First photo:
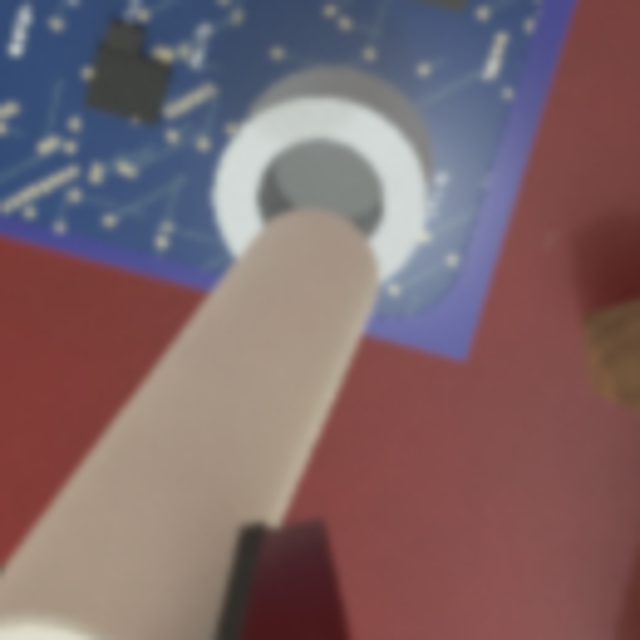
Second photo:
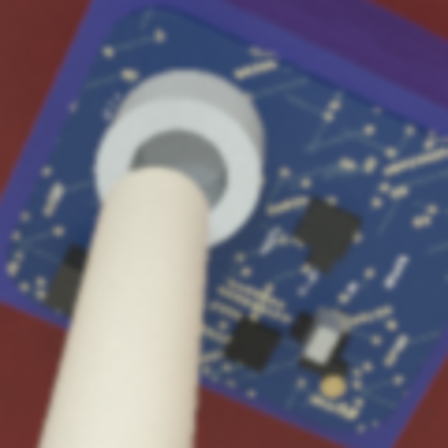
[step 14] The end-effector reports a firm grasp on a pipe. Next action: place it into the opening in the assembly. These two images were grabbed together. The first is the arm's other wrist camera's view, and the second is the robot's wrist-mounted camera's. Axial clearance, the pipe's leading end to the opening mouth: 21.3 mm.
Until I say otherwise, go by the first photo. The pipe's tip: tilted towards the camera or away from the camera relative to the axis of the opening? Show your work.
If it were straight, the pipe would be seen about 23° from end-on
It's seen about 21° from end-on
Its rear end leans 23 - 21 = 2° towards the camera, so its tip points away from the camera
Answer: away
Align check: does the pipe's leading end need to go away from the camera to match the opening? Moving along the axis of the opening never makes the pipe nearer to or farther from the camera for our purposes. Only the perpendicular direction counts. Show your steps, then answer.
The first photo: tip at [311, 275], opening at [320, 200]
The second photo: tip at [155, 215], opening at [178, 176]
Let g be the gap along the axis, d the offset away from the first photo's camera, and s the offset to the right in the first photo
s ≈ 1.9 mm
In the first photo it looks 8.4 mm out along the axis: 0.34 g + 0.94 d - 0.01 s = 8.4
In the second photo it looks 6.5 mm out along the axis: 0.38 g - 0.9 d - 0.21 s = 6.5
Solving: g = 21.2 mm, d = 1.3 mm
Answer: no
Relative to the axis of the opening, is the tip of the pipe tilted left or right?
right
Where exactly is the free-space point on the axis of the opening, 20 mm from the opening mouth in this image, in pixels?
[300, 256]
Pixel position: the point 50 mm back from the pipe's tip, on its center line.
[202, 463]
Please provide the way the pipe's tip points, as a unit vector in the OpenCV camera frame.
[0.07, -0.17, 0.98]
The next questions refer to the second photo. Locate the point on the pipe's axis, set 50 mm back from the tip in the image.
[120, 426]
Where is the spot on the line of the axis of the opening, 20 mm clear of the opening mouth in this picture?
[164, 224]
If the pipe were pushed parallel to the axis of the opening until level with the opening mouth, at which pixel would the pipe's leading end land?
[171, 164]
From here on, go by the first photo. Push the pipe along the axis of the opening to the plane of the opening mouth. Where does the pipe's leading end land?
[331, 213]
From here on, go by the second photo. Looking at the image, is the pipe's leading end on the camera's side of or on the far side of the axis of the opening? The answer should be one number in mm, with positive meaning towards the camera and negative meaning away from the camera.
+1.6
